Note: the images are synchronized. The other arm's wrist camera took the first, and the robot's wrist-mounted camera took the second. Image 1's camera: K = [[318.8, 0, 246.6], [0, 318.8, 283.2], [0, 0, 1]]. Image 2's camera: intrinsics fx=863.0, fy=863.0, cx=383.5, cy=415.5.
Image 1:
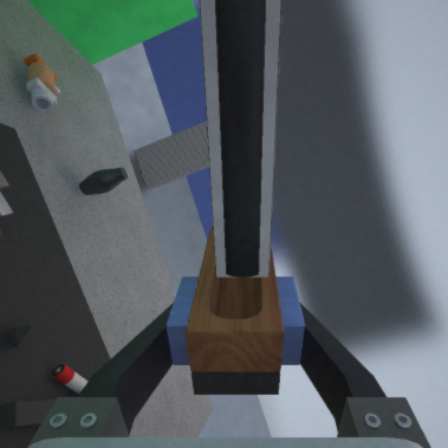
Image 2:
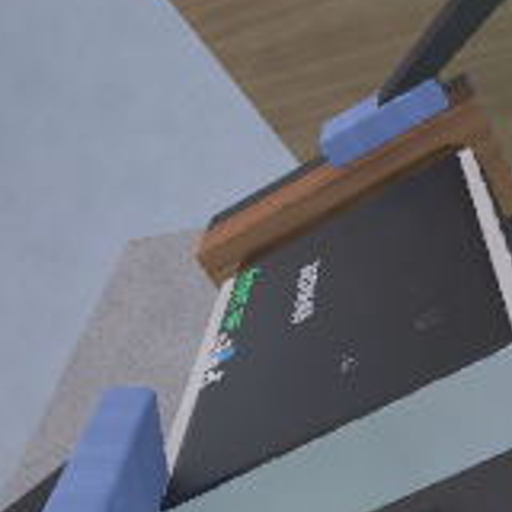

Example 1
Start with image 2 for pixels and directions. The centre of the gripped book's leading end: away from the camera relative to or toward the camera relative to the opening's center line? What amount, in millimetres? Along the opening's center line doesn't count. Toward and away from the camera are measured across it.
Toward, 3.4 mm
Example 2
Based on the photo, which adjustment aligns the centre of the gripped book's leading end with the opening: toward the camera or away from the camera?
Away
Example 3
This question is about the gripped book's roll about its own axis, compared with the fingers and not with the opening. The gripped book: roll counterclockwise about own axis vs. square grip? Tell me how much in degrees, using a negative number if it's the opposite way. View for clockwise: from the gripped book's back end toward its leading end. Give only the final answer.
+29
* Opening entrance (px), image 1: (237, 265)
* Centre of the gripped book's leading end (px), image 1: (243, 231)
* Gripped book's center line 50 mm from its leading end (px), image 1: (242, 102)
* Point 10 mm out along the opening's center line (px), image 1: (237, 246)
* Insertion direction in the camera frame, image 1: [0.00, 0.84, 0.55]
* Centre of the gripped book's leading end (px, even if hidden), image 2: (359, 244)
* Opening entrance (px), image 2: (359, 232)
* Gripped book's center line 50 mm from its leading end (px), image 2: (357, 325)
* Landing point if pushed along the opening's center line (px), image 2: (359, 221)
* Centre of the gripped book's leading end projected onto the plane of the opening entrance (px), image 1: (243, 267)
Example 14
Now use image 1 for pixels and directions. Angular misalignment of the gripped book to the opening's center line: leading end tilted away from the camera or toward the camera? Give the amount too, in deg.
0°
